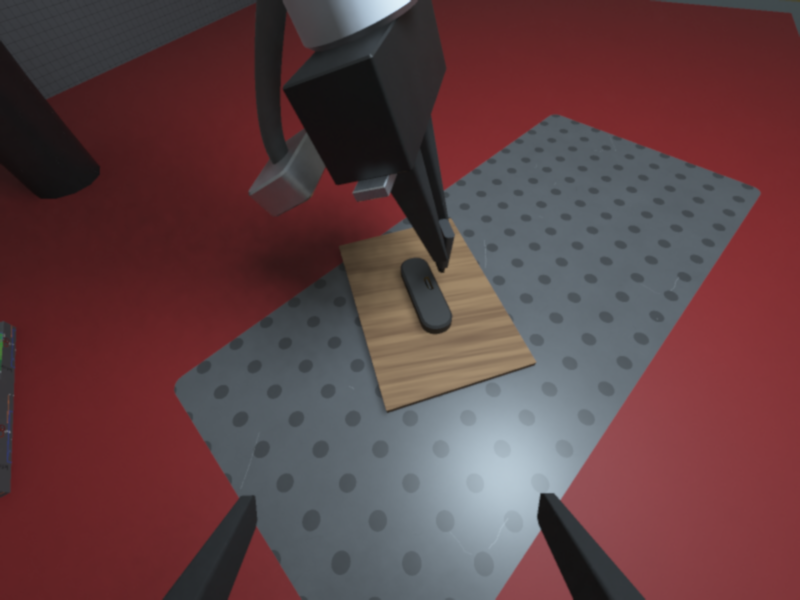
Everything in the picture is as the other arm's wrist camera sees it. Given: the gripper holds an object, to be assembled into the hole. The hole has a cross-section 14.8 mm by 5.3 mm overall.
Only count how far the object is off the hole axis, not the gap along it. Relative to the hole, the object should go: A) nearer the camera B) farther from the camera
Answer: A
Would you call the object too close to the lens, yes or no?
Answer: No
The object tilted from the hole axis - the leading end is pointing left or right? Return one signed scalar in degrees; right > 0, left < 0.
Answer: -4.0
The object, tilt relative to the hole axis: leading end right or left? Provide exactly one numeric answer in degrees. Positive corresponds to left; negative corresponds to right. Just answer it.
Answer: 4.0
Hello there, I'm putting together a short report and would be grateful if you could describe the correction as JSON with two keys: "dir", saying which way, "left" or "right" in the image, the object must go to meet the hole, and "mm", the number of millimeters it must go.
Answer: {"dir": "left", "mm": 8.5}
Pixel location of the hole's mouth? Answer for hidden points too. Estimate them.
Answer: [428, 283]
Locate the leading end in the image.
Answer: [439, 267]
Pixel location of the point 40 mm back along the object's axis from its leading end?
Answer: [445, 232]
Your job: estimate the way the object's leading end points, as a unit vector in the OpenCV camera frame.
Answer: [-0.03, 0.58, 0.82]
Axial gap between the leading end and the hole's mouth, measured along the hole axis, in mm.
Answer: 9.5 mm
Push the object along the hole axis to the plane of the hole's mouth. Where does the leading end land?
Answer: [438, 274]
